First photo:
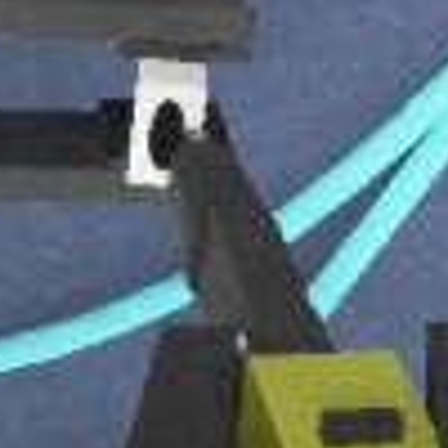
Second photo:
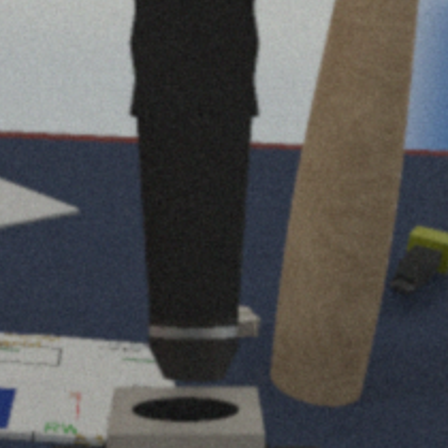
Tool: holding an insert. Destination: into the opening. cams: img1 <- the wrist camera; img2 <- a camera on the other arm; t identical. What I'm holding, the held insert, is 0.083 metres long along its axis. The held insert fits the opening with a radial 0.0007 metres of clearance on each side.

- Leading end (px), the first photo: (190, 149)
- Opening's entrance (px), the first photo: (166, 135)
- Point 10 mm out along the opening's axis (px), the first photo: (165, 169)
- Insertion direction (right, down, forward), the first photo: [-0.09, -0.36, 0.93]
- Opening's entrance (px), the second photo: (185, 409)
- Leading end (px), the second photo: (193, 378)
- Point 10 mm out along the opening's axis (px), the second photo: (185, 318)
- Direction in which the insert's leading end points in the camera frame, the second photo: [0.00, 1.00, -0.05]
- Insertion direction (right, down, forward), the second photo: [0.00, 0.99, 0.15]
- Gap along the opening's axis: 1.7 mm
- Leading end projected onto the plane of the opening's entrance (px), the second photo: (193, 393)
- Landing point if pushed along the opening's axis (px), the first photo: (190, 143)
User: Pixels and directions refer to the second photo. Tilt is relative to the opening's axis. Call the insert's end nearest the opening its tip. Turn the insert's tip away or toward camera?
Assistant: away
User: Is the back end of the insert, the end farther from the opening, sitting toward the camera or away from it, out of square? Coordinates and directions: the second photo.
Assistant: Away from it
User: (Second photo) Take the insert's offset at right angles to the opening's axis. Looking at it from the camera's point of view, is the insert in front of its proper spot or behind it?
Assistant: behind
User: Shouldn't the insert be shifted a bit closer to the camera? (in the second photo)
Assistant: Yes
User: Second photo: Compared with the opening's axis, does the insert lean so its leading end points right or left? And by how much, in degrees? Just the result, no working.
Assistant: 0.1 degrees left
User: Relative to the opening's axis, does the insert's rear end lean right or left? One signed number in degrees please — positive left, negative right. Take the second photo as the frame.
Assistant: -0.1
